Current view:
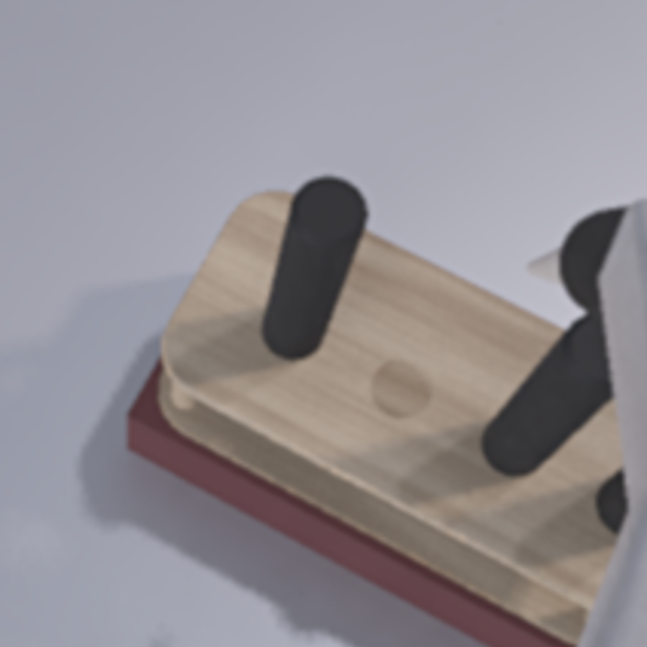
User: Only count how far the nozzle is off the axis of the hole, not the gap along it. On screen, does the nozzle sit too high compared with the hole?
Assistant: No

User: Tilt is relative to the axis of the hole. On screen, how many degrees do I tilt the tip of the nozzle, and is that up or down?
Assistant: 18°, down

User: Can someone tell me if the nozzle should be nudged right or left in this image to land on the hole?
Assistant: It should be nudged left.

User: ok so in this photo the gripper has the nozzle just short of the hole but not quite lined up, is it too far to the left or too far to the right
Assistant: too far to the right
